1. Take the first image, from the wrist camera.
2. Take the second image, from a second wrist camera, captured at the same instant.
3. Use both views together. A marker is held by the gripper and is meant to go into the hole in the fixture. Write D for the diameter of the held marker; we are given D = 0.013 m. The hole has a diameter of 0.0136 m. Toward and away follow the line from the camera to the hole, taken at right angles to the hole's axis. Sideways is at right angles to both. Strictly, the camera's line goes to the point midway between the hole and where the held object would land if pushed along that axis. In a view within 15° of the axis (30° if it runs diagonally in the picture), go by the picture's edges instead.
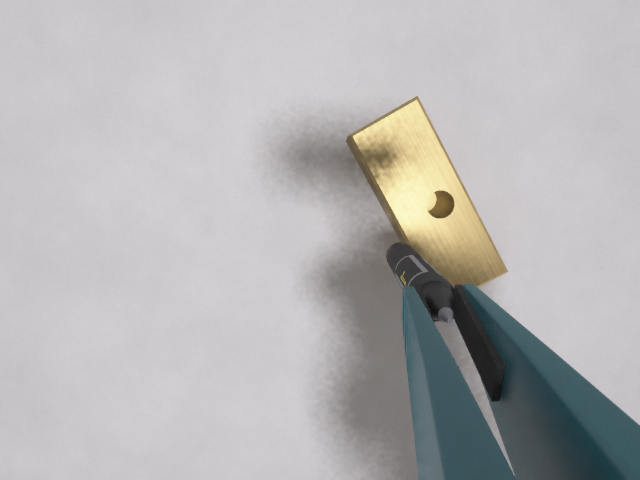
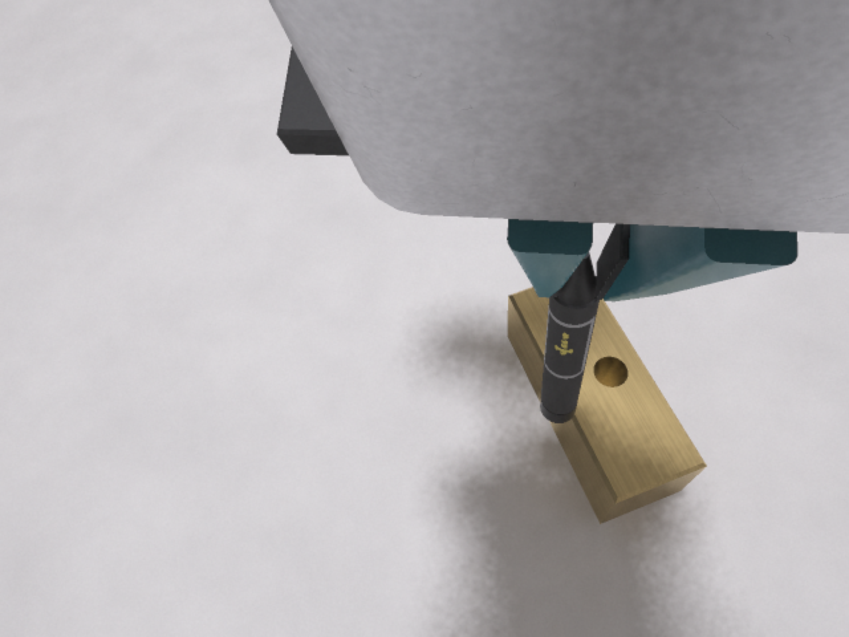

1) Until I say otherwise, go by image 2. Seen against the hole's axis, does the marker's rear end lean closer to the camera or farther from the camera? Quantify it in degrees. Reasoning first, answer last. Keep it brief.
Leading end at [557, 408]
50 mm back along its center line: [567, 341]
If it were straight, that would be at [572, 345]
The difference has a component of 3.2 px farther from the camera
At about 2.96 px/mm, that's 3.2 / 2.96 = 1.1 mm
Its rear end leans asin(1.1 / 50) = 1° that way, so its leading end points closer to the camera
So: farther, 1°
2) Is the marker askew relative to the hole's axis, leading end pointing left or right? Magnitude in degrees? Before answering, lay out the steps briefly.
Leading end at [557, 408]
50 mm back along its center line: [567, 341]
If it were straight, that would be at [572, 345]
The difference has a component of 5.8 px left
At about 3.44 px/mm, that's 5.8 / 3.44 = 1.7 mm
Its rear end leans asin(1.7 / 50) = 2° that way, so its leading end points right
So: right, 2°
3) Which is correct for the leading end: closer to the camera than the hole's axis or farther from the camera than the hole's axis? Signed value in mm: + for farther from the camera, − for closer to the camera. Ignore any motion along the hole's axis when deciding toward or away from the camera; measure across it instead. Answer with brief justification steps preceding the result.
Image 2: leading end at [557, 408], hole at [610, 371]
Image 1: leading end at [399, 255], hole at [440, 204]
Let g be the gap along the axis, d the offset away from image 2's camera, and s the offset to the right in image 2
s ≈ -14.6 mm
In image 2 it looks -19.7 mm out along the axis: 0.45 g + 0.89 d + 0.06 s = -19.7
In image 1 it looks 27.7 mm across the axis (down is positive): -1.0 d - 0.06 s = 27.7
Solving: g = 11.2 mm, d = -26.8 mm
So: -26.8
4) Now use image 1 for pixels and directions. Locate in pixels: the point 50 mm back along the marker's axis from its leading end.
[417, 278]
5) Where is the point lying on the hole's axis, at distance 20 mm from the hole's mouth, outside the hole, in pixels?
[451, 208]
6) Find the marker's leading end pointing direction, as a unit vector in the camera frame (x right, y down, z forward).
[0.04, -0.12, 0.99]
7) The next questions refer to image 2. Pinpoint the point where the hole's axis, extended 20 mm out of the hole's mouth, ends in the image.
[619, 348]
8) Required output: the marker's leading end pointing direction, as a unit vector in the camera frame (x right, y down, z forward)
[0.11, 0.54, 0.84]
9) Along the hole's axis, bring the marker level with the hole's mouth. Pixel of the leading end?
[555, 418]
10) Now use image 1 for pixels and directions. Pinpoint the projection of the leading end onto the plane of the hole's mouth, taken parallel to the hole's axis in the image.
[396, 251]
